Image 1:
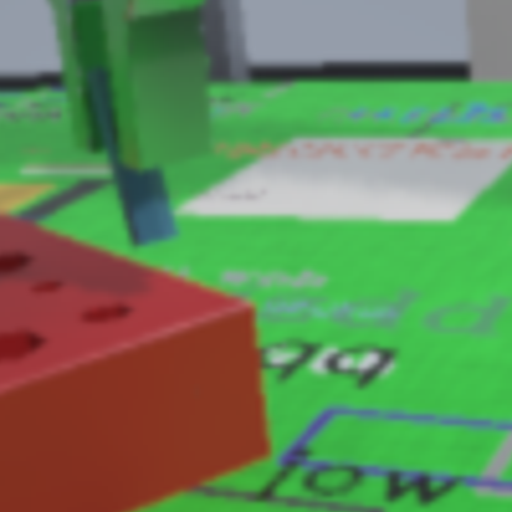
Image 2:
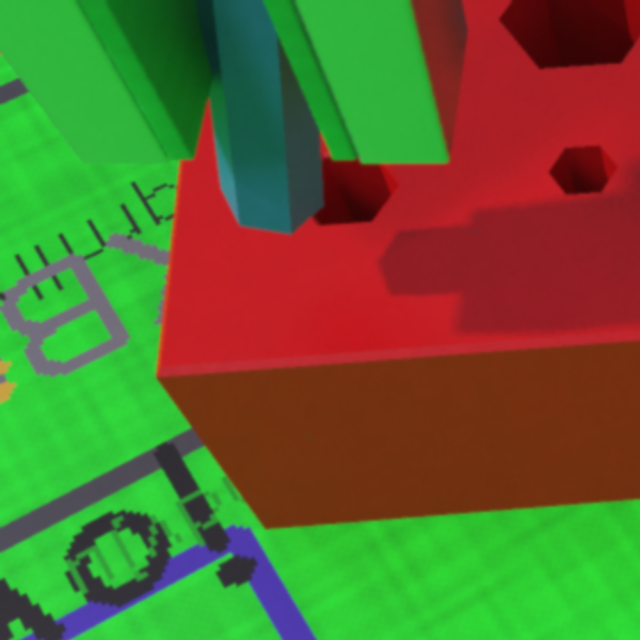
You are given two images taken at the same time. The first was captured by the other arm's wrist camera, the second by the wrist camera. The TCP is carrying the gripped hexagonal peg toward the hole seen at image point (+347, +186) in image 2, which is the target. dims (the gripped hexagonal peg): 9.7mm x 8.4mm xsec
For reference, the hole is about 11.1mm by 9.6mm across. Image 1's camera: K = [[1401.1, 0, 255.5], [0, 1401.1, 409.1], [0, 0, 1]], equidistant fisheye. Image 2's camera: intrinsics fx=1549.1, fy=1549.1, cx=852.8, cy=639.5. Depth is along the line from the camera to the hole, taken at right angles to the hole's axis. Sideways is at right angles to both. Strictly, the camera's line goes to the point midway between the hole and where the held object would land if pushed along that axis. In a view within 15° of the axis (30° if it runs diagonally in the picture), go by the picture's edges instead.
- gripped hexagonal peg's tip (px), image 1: [155, 242]
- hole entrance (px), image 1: [105, 312]
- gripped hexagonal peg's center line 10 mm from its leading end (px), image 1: [142, 193]
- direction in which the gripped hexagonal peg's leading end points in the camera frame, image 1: [0.25, 0.95, 0.17]
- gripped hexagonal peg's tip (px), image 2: [272, 196]
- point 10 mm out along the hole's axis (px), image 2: [318, 121]
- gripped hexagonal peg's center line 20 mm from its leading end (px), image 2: [259, 48]
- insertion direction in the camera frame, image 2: [0.00, 0.41, 0.91]
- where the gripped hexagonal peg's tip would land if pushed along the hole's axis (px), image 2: [311, 273]
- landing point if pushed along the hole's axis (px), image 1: [163, 300]

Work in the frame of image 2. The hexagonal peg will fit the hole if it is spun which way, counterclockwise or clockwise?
counterclockwise

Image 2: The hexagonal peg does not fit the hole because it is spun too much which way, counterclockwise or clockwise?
clockwise

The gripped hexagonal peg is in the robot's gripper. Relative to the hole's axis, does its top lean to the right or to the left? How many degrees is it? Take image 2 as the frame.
right, 14 degrees

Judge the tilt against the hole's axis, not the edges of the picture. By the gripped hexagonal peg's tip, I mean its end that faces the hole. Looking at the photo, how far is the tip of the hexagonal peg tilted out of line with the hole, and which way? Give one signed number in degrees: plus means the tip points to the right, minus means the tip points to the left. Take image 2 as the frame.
-14°

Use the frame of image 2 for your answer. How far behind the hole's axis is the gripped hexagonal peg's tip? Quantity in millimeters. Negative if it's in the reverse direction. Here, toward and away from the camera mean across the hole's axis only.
-9.5

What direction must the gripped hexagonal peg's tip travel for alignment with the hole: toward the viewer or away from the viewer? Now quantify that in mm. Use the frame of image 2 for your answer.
away, 9.5 mm

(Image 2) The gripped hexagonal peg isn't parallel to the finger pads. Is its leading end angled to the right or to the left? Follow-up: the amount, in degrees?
left, 16 degrees
